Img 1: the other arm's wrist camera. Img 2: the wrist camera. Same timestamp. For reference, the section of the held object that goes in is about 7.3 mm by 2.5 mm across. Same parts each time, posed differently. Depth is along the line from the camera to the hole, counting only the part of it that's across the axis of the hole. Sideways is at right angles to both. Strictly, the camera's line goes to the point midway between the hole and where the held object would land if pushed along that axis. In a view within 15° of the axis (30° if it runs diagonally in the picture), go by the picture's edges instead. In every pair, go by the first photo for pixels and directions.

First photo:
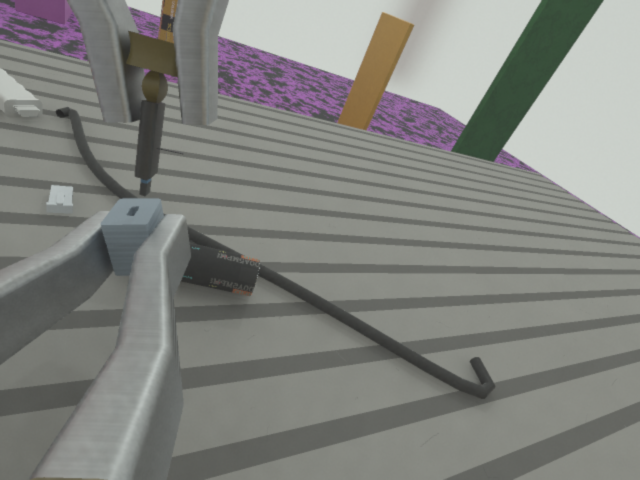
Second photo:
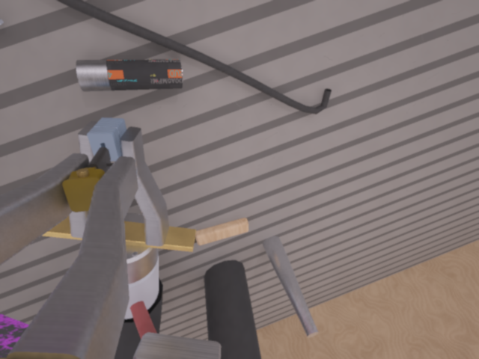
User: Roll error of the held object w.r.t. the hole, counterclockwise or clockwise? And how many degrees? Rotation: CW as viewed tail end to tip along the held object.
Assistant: counterclockwise, 2°

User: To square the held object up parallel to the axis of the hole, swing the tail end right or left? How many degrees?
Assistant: left, 16°

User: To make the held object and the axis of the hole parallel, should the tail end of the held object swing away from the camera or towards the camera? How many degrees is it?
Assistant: towards, 7°
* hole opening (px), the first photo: (132, 210)
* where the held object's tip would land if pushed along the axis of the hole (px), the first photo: (148, 210)

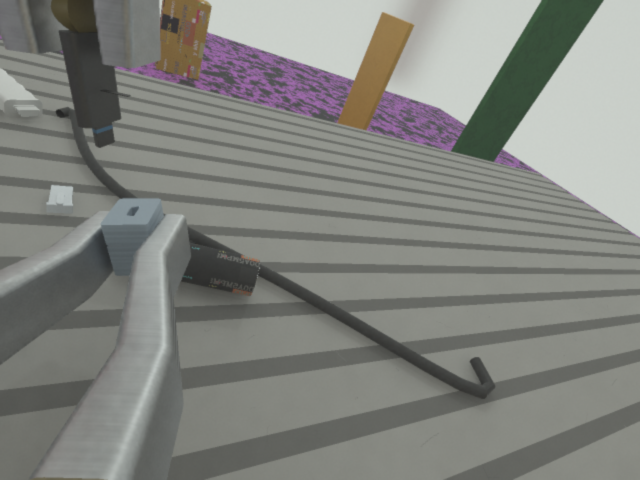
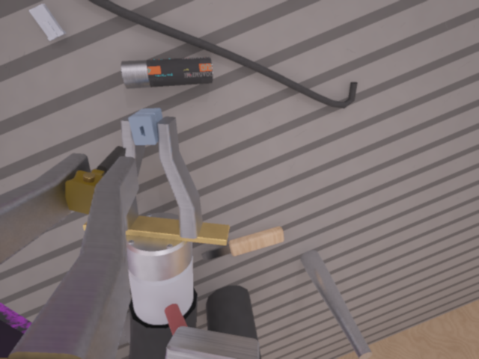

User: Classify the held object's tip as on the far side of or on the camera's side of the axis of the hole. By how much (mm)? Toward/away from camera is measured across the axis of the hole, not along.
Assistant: camera's side, 3.1 mm

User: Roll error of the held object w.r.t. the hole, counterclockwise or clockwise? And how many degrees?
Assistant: clockwise, 21°

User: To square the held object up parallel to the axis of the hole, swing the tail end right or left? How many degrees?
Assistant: left, 4°

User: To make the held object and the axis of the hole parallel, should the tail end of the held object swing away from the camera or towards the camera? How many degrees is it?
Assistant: away, 3°
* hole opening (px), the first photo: (132, 210)
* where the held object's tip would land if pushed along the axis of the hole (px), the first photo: (122, 216)

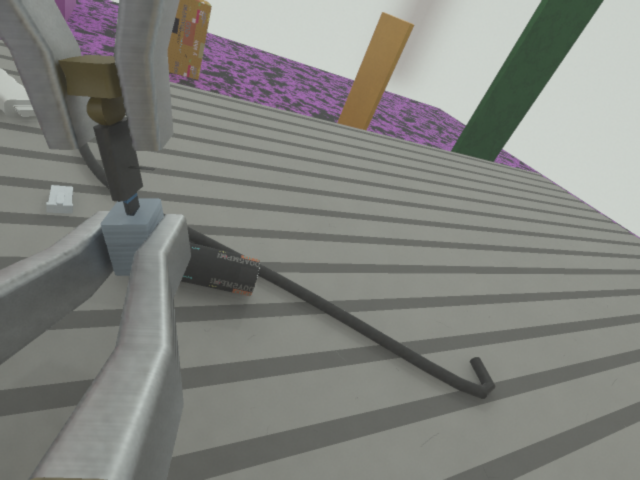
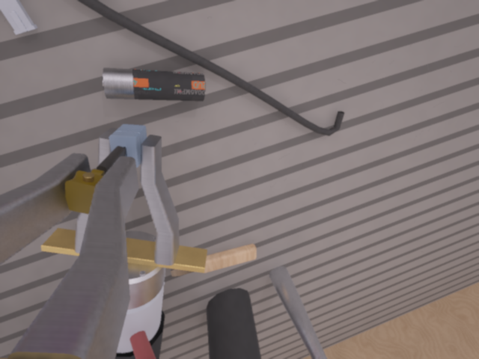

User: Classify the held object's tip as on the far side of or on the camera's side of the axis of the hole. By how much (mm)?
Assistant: far side, 0.2 mm

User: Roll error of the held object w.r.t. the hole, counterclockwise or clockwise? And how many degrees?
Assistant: clockwise, 12°

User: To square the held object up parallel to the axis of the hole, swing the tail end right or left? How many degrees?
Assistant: 0°

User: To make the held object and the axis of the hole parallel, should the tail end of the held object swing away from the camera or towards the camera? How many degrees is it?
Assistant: 0°
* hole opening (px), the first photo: (132, 210)
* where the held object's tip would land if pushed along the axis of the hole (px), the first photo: (132, 210)

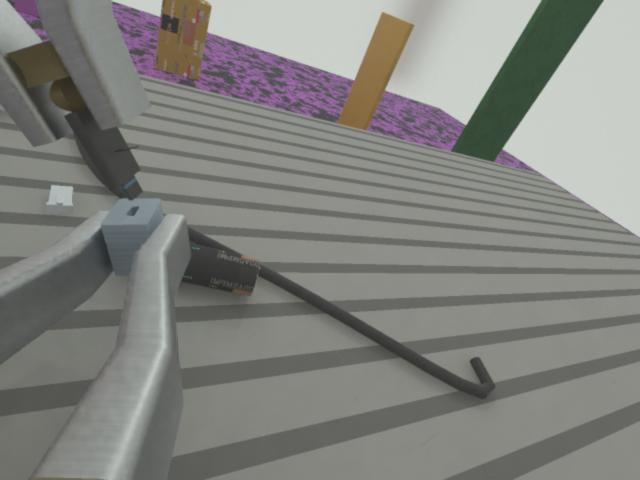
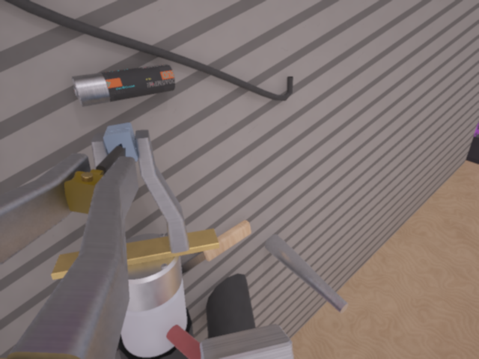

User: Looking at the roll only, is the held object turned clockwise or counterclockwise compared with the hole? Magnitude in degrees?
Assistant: clockwise, 18°

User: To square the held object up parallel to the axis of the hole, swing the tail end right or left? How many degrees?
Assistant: right, 16°
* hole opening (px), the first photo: (132, 210)
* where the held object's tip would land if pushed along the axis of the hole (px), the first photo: (138, 210)
